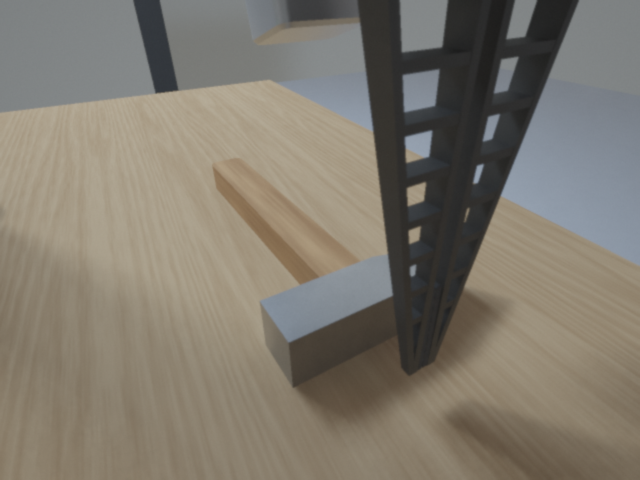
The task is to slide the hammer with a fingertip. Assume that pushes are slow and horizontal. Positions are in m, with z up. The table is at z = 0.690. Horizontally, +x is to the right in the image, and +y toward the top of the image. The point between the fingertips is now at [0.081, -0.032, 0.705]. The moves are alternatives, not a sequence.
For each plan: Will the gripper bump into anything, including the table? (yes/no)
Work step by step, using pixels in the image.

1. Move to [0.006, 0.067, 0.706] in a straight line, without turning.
Path of the gripper's tip: [418, 364] to [255, 228]
Height above the table: 0.015 m to 0.016 m
After 0.024 m, a finger hits the hammer at [381, 300].
Answer: yes

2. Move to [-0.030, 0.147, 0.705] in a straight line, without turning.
Path of the gripper's tip: [418, 364] to [222, 174]
Height above the table: 0.015 m to 0.015 m
After 0.024 m, a finger hits the hammer at [386, 298].
Answer: yes
